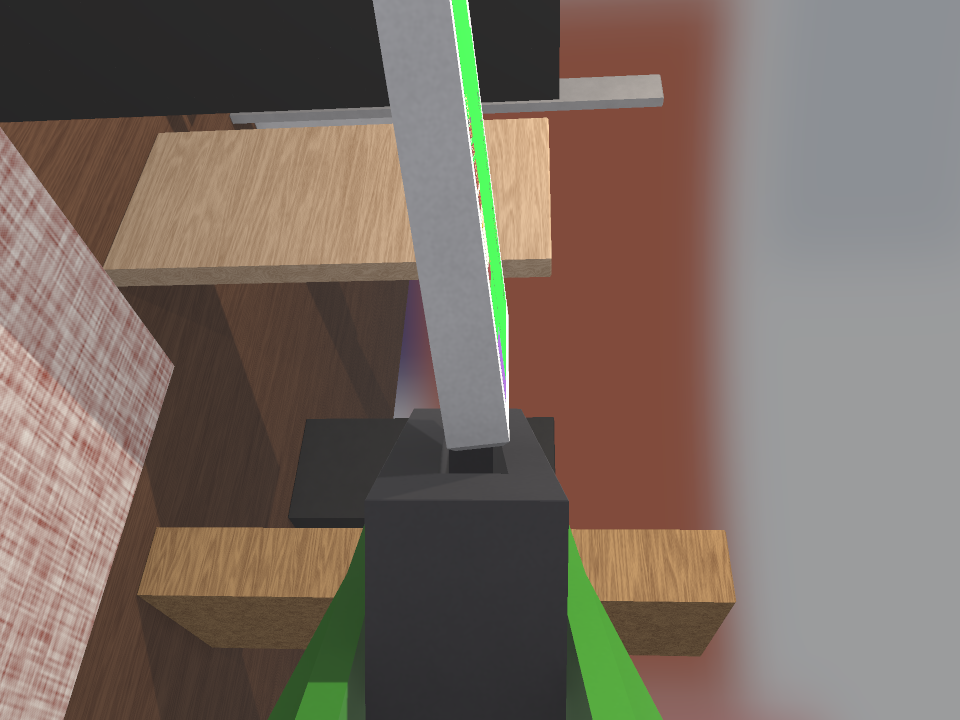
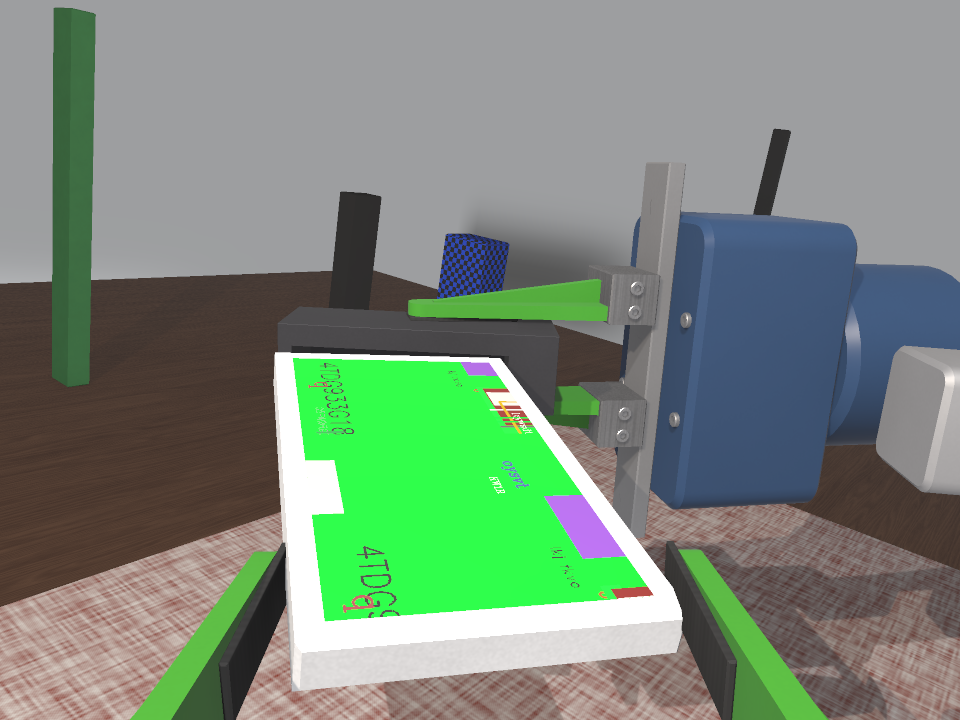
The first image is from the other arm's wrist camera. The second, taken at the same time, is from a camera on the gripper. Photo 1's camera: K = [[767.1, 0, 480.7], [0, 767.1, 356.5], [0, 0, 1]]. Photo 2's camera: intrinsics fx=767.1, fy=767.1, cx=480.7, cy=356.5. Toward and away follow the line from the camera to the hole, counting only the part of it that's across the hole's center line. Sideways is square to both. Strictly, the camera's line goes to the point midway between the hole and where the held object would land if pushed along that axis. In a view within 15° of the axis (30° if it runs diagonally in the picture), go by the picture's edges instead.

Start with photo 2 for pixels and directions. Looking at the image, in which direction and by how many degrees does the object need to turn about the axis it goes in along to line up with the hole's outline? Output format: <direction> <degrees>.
counterclockwise 4
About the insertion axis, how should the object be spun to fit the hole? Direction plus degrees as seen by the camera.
CCW 4°
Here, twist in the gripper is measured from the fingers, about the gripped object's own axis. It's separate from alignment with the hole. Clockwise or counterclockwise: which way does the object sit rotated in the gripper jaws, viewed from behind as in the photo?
Clockwise
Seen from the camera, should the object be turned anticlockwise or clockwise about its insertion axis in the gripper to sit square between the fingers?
Anticlockwise
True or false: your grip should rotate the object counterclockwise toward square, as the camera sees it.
True
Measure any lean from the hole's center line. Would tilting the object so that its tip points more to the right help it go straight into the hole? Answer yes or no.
yes
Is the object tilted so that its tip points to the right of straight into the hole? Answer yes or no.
no
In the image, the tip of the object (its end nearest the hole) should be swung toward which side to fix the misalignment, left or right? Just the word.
right
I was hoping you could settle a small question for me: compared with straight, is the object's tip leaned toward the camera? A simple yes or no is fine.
Yes
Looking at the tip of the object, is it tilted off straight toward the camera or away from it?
Toward
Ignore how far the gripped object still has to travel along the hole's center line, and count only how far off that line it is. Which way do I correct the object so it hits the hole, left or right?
right
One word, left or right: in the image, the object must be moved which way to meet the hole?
right
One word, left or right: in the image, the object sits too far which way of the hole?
left
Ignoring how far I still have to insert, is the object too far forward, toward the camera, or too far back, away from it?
It's too far forward.
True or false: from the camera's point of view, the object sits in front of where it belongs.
True
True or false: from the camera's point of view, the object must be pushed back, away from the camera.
True
